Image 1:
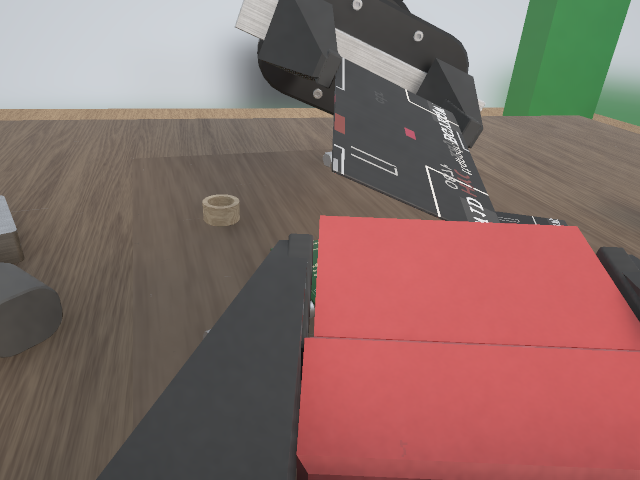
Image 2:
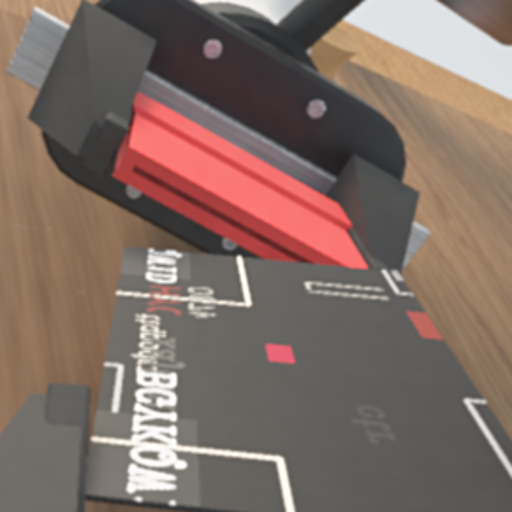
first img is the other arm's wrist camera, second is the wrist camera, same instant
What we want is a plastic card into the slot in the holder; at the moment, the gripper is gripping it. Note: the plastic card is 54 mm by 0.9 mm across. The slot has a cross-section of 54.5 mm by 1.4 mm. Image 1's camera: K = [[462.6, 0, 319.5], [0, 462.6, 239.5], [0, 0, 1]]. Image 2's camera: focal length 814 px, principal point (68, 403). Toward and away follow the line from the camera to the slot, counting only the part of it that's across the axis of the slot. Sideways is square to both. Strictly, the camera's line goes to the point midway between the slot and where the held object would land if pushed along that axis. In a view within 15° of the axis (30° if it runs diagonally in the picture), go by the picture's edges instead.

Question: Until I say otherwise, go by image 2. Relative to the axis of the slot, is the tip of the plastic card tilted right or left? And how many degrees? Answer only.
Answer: right, 0.4°

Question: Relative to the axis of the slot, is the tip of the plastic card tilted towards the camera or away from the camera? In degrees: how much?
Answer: away, 0.5°

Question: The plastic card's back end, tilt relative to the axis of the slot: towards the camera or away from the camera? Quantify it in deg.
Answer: towards, 0.5°

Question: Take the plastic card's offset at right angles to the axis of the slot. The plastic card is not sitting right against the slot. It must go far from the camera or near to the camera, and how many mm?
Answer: Near to the camera, by 3.3 mm.

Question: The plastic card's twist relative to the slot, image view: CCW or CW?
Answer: CCW

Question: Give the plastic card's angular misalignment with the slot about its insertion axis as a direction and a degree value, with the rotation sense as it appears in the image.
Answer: anticlockwise 23.8 deg

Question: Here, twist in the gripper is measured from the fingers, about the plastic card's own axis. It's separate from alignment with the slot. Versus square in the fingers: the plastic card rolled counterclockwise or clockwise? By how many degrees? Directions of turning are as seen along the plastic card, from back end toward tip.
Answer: counterclockwise, 0.2°

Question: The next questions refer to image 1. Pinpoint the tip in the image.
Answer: (425, 211)

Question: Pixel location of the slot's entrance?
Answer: (445, 232)

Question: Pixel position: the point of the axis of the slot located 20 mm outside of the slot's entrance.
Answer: (432, 186)

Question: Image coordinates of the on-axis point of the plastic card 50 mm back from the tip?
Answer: (405, 125)

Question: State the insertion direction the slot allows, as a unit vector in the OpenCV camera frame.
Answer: [-0.03, 0.64, -0.77]

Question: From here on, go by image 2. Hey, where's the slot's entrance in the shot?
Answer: (246, 230)

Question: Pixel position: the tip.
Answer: (258, 260)

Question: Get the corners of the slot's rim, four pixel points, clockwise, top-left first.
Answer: (138, 167), (353, 284), (349, 290), (135, 173)

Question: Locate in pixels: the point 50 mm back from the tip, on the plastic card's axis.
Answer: (288, 374)

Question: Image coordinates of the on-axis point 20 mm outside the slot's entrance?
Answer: (255, 262)

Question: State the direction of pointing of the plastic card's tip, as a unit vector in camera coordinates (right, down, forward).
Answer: [0.11, -0.49, 0.86]

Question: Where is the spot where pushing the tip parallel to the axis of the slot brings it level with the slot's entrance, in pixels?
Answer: (253, 243)

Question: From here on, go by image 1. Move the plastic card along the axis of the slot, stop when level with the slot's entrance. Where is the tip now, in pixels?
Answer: (432, 237)

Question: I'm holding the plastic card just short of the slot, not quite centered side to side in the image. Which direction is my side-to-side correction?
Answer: Rightward.

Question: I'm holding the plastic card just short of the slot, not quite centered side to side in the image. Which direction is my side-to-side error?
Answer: Leftward.

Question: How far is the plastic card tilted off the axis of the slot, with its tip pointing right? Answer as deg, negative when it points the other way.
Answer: -0.6
